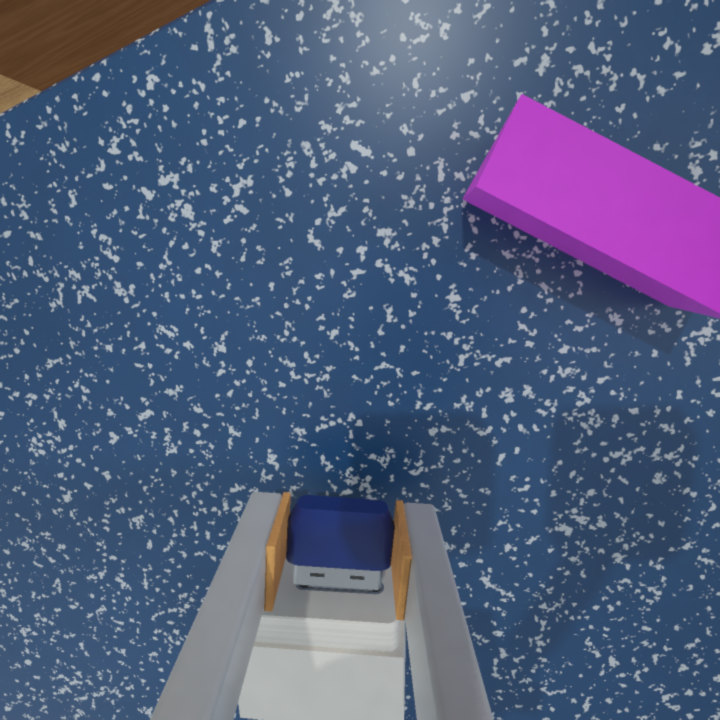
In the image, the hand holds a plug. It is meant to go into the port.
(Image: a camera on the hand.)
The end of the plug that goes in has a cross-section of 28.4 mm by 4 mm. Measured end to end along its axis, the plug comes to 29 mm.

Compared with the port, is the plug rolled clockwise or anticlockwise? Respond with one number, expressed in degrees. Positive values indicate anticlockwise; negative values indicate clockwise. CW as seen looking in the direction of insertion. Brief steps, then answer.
Across its leading end, its midline runs from [292, 580] to [380, 586]
Matched to the port, that would run from [293, 576] to [380, 589]
So it's rolled about 6° anticlockwise
=> 6
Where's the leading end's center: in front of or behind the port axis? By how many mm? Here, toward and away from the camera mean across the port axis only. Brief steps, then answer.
Leading end at [336, 583], port at [339, 585]
Gap along the axis ≈ 9.7 mm
Pushed straight in, it lands at [338, 608]
Its miss has a component of 22.9 px toward the viewer
Scale that way ≈ 2.22 px/mm
Offset = 22.9 / 2.22 = 10.3 mm
=> 10.3 mm in front
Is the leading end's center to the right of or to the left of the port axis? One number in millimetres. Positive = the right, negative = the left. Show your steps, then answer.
Leading end at [336, 583], port at [339, 585]
Gap along the axis ≈ 9.7 mm
Pushed straight in, it lands at [338, 608]
Its miss has a component of 2.7 px to the left
Scale that way ≈ 2.99 px/mm
Offset = 2.7 / 2.99 = 0.9 mm
=> -0.9
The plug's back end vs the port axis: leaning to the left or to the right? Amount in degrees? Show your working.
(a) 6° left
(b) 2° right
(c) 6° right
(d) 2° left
Leading end at [336, 583]
20 mm back along its center line: [340, 528]
If it were straight, that would be at [334, 527]
The difference has a component of 6.7 px to the right
At about 3.25 px/mm, that's 6.7 / 3.25 = 2.1 mm
Its back end leans asin(2.1 / 20) = 6° that way, so its leading end points to the left
=> c
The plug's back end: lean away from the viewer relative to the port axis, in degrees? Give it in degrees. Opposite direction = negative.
-1
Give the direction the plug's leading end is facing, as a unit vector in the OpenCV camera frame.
[-0.08, 0.96, 0.25]
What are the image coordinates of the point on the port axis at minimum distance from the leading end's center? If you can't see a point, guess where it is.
[338, 561]
